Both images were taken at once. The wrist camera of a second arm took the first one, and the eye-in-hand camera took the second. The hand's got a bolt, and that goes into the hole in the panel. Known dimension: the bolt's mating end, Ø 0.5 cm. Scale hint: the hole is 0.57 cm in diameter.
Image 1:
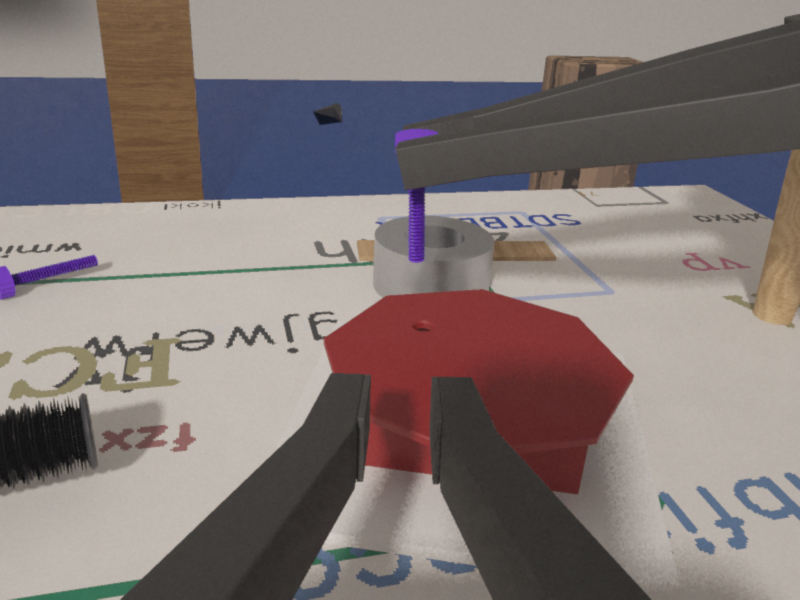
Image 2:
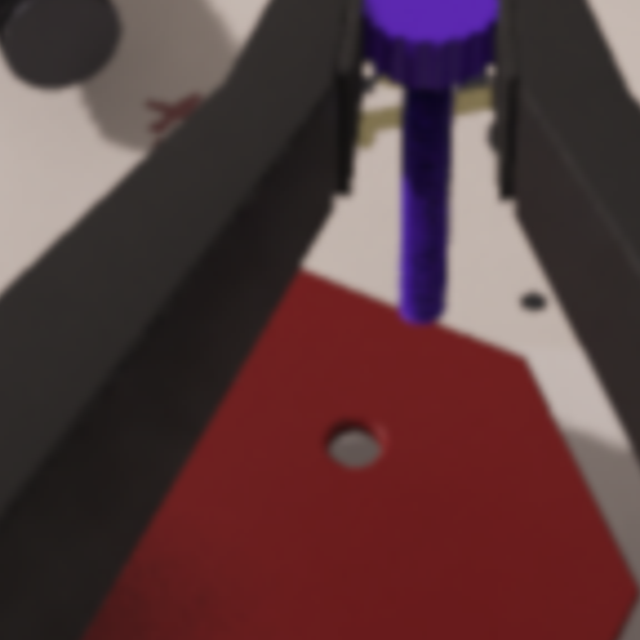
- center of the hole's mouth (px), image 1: (423, 325)
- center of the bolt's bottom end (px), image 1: (416, 259)
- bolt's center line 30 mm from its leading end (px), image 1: (417, 160)
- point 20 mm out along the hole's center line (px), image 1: (427, 264)
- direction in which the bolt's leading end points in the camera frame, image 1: [0.00, 0.89, 0.45]
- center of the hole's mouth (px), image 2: (355, 442)
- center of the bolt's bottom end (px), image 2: (422, 308)
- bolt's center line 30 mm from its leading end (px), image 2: (428, 70)
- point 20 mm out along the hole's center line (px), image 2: (353, 322)
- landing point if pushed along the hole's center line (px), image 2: (419, 418)
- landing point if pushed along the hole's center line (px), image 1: (412, 314)
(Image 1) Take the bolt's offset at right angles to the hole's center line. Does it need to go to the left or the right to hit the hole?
right
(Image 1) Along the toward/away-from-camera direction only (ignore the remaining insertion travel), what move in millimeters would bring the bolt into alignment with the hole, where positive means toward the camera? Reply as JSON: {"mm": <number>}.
{"mm": 7}
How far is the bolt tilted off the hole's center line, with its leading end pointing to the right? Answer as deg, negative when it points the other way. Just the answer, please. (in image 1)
3
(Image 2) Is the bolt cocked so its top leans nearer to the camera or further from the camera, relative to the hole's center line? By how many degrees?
further, 3°
